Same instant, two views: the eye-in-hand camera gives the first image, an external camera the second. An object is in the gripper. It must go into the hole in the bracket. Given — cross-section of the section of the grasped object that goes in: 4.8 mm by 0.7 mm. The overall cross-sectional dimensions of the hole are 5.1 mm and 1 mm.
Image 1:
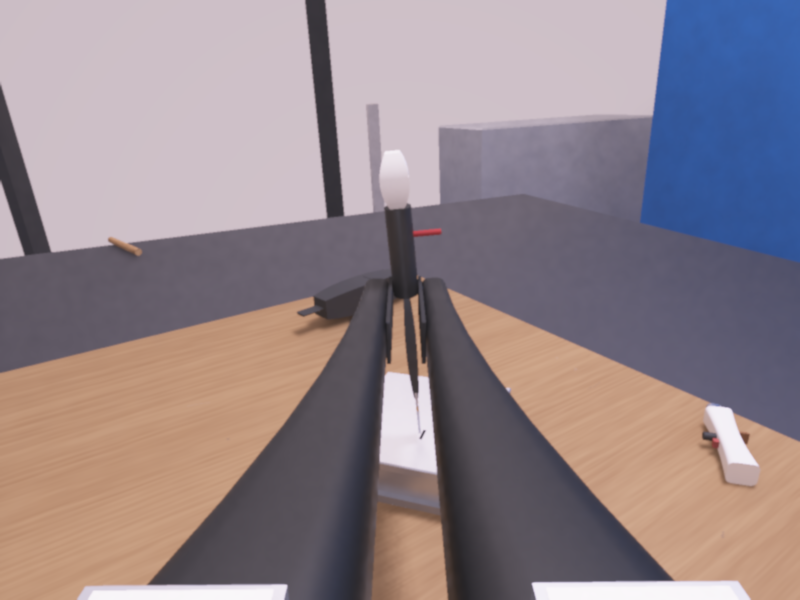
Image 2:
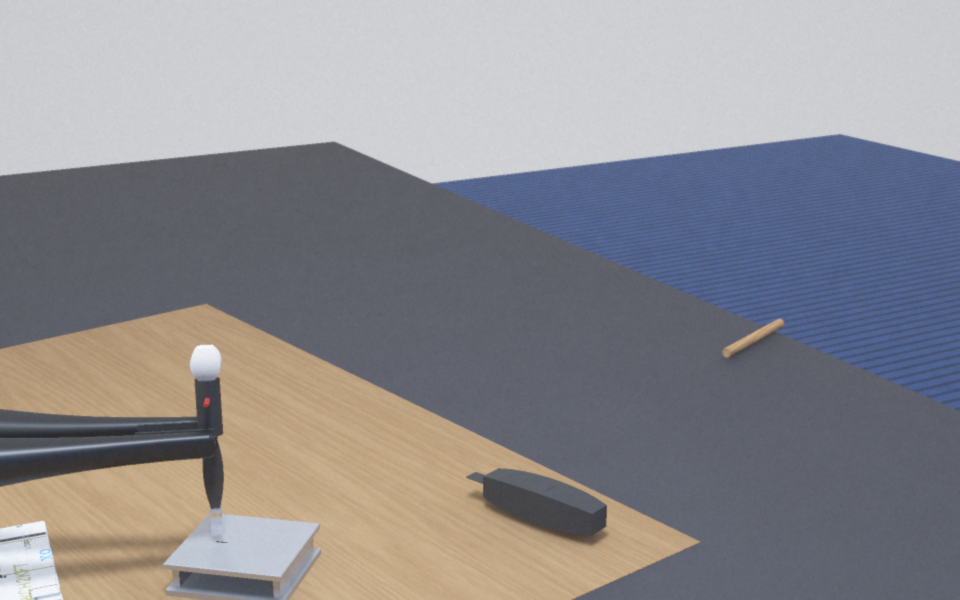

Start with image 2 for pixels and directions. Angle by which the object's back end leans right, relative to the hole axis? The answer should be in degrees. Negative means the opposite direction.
0
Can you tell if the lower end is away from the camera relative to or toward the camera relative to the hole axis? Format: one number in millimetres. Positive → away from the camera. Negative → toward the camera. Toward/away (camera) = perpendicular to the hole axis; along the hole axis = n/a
1.0
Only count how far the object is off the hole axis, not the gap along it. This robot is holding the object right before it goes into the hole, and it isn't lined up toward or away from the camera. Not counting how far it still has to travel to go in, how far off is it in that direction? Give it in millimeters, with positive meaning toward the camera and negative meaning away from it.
-1.0 mm
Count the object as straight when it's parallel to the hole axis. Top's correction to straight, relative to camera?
3° toward the camera.
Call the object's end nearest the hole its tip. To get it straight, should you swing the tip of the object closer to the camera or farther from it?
farther
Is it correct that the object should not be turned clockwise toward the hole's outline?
No
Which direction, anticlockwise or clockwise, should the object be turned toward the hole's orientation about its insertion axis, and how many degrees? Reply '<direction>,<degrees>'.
clockwise,19
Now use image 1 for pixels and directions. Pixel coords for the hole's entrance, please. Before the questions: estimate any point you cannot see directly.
(422, 434)
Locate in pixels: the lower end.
(419, 429)
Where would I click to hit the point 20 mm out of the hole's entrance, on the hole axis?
(420, 378)
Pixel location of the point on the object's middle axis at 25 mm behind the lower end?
(412, 357)
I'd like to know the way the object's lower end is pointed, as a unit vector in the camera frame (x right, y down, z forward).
[0.10, 0.93, 0.36]
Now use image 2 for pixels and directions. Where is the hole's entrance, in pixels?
(221, 542)
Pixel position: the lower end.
(217, 534)
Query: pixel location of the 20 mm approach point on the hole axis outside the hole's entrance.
(218, 499)
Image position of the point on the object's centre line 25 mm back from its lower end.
(213, 479)
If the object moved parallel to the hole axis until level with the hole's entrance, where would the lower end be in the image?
(218, 541)
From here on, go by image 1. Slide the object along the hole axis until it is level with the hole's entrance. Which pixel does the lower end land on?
(419, 437)
